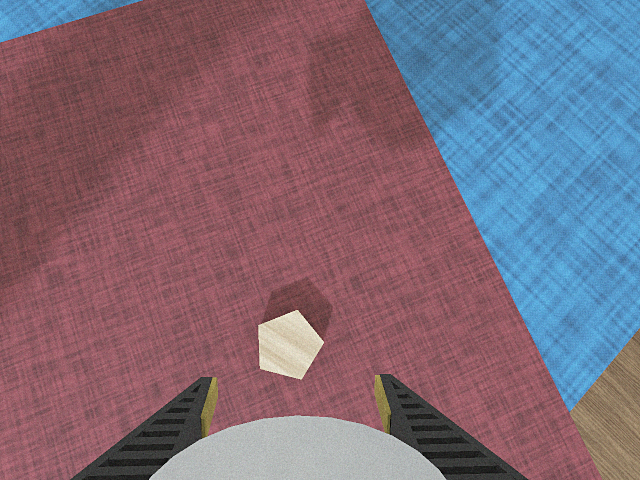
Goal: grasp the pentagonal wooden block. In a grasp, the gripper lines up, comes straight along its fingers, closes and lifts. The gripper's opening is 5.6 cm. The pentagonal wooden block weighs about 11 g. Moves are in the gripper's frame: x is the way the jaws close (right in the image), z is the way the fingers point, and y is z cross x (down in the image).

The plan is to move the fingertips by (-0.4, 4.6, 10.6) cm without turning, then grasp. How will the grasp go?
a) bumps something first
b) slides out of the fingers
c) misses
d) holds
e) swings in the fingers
d

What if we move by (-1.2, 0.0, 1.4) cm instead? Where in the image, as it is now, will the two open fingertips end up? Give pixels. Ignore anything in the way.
(191, 366) and (337, 364)

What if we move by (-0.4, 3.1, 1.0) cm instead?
(214, 442) and (355, 439)
